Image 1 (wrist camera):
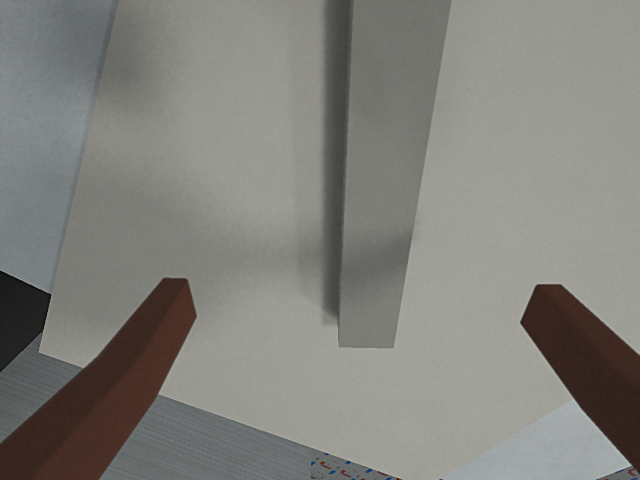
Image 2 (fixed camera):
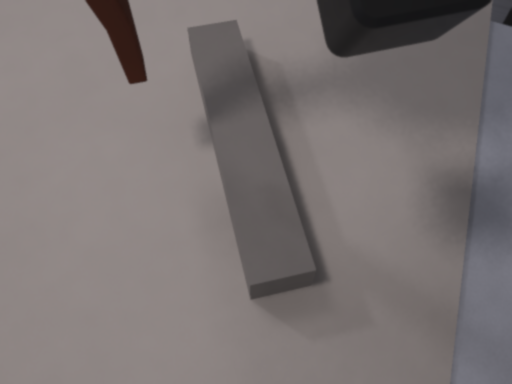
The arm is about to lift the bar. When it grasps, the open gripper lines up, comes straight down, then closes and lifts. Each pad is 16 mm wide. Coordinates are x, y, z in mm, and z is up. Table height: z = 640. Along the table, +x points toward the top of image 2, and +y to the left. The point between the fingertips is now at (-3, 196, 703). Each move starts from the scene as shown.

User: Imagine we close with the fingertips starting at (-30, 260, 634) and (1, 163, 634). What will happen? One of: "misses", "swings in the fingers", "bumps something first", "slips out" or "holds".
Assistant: bumps something first

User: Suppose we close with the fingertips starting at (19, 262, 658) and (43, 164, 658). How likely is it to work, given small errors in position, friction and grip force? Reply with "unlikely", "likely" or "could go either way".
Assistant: could go either way

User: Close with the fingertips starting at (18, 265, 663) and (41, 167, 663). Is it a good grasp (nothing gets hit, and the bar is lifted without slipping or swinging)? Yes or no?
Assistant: No
